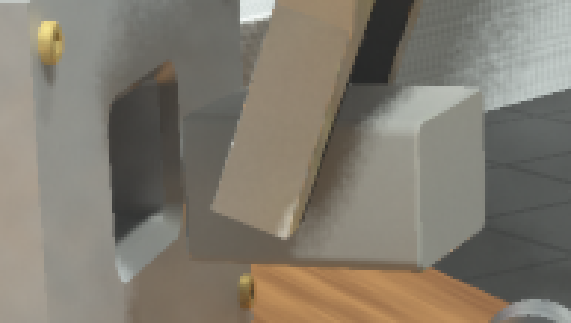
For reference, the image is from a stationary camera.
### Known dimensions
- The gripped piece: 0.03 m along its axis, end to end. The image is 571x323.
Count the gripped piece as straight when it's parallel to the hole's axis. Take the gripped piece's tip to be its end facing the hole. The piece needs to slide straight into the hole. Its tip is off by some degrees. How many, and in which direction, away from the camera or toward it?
7 degrees, away from the camera.
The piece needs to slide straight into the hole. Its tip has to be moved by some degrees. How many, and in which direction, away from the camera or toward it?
7 degrees, toward the camera.
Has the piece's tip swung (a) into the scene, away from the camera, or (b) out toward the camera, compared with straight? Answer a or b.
a
